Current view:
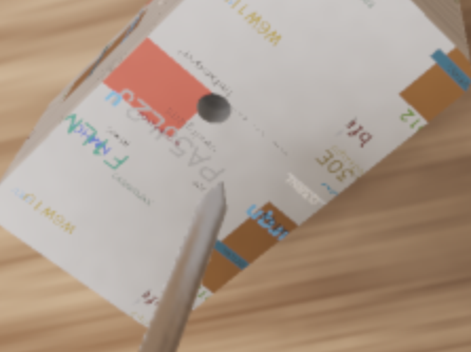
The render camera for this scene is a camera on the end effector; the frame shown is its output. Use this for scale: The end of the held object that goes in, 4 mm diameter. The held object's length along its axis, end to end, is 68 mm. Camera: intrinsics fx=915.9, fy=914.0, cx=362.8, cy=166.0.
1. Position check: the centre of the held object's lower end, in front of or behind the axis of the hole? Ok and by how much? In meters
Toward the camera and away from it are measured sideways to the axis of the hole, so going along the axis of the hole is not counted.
0.0025 m in front
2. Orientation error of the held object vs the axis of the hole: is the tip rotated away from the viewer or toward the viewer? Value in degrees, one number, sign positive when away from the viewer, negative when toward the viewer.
-1
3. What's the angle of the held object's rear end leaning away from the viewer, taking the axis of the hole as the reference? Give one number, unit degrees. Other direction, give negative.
1
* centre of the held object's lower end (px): [221, 183]
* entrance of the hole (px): [213, 108]
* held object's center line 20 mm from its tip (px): [187, 272]
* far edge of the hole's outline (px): [209, 122]
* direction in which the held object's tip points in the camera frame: [0.08, -0.53, 0.84]
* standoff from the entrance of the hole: 0.0235 m
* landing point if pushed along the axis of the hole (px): [243, 103]
